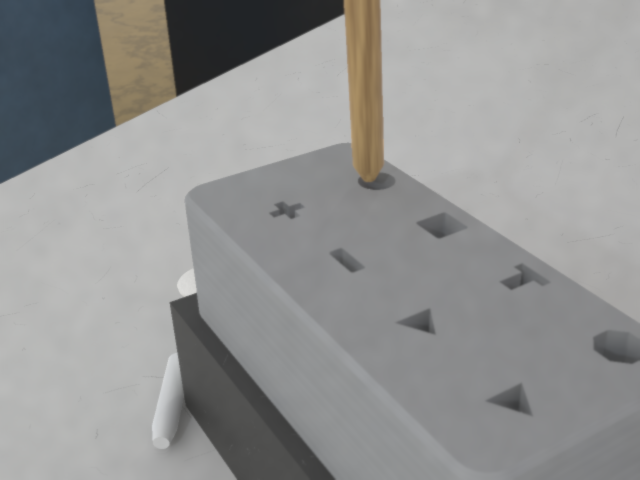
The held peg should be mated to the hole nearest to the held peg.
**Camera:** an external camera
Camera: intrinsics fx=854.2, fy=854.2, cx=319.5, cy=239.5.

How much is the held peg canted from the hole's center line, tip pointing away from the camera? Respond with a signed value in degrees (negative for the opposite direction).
10

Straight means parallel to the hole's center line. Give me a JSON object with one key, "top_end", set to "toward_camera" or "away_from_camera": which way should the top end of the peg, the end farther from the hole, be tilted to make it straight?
{"top_end": "away_from_camera"}

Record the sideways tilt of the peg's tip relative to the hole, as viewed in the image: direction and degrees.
Right, 2°

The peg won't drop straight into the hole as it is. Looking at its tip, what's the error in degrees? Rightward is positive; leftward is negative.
+2°

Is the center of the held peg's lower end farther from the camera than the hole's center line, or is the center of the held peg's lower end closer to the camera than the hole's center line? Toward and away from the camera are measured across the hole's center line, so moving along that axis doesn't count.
Closer

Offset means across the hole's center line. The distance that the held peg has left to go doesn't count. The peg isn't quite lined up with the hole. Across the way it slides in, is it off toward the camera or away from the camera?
toward
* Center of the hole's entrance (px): [376, 180]
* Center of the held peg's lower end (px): [369, 178]
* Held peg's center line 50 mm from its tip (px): [363, 23]
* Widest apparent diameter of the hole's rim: 38 px
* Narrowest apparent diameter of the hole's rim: 18 px
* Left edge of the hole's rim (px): [357, 180]
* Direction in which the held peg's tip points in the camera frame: [0.07, 0.75, 0.66]
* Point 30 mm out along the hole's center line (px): [376, 86]
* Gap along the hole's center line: 0.0019 m
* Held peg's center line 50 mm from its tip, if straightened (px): [368, 10]
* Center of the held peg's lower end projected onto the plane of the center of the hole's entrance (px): [369, 183]
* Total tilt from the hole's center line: 10°
